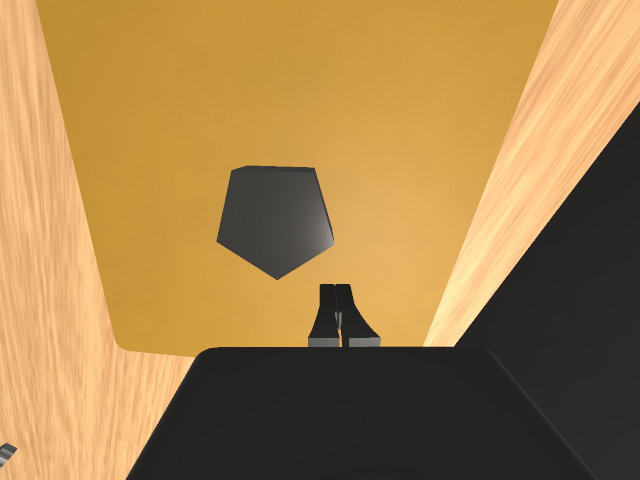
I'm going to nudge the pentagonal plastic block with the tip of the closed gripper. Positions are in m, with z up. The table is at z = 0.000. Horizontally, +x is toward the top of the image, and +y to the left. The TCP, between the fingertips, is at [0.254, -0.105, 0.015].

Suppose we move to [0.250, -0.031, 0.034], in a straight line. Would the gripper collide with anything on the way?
No.

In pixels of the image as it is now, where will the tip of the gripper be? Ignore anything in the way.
[206, 316]

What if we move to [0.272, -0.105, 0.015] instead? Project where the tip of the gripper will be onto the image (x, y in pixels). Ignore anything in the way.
[335, 265]

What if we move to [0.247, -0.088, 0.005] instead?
[309, 291]
